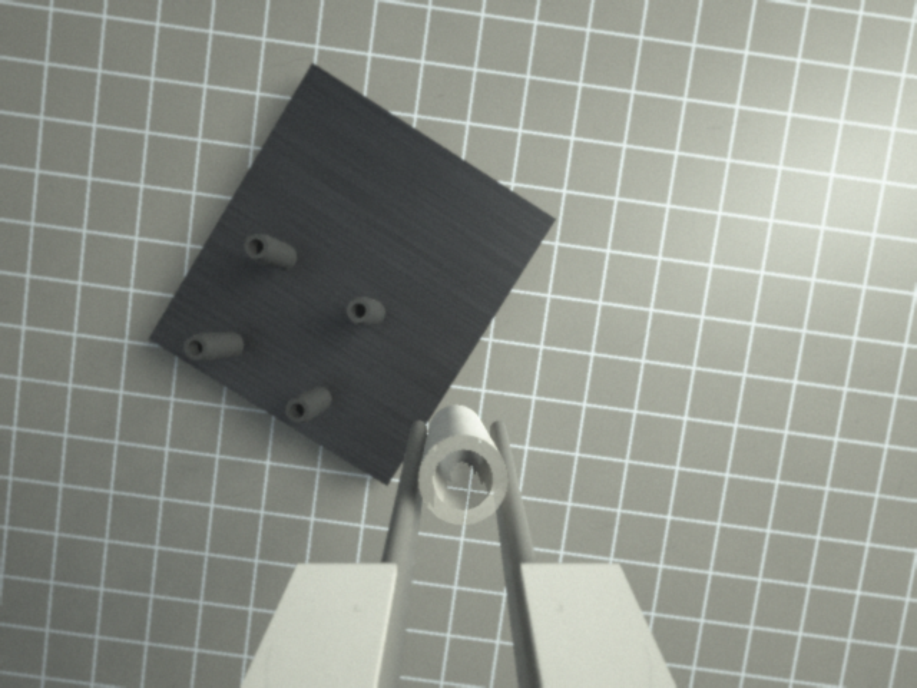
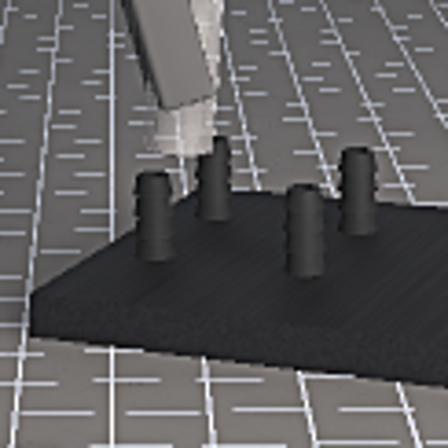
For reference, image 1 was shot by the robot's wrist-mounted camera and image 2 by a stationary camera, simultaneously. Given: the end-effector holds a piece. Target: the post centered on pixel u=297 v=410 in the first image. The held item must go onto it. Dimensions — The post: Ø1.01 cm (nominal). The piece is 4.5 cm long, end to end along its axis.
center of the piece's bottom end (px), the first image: (455, 432)
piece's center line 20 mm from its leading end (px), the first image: (458, 447)
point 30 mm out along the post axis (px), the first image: (251, 434)
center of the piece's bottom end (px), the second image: (178, 147)
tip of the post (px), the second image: (152, 174)
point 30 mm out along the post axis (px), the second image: (150, 56)
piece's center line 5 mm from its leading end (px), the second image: (179, 126)
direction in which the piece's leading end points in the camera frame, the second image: [-0.05, 0.97, 0.25]
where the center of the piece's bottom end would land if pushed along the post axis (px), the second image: (179, 231)
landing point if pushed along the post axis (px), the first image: (456, 416)

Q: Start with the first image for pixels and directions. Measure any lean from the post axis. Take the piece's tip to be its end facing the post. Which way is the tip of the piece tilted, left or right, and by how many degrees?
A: Left, 2 degrees

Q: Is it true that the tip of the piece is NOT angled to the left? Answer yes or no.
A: no

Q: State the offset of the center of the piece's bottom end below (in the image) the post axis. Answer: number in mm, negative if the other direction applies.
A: 2.1

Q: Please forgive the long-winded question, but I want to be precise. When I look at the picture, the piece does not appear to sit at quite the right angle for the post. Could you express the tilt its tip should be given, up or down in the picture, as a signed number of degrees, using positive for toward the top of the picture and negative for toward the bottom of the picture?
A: +5°

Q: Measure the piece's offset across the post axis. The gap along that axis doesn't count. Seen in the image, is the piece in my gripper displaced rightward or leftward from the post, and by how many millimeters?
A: Rightward, 53.5 mm

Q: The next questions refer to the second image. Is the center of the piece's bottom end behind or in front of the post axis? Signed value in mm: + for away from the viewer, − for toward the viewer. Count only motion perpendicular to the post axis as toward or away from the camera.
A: -53.2
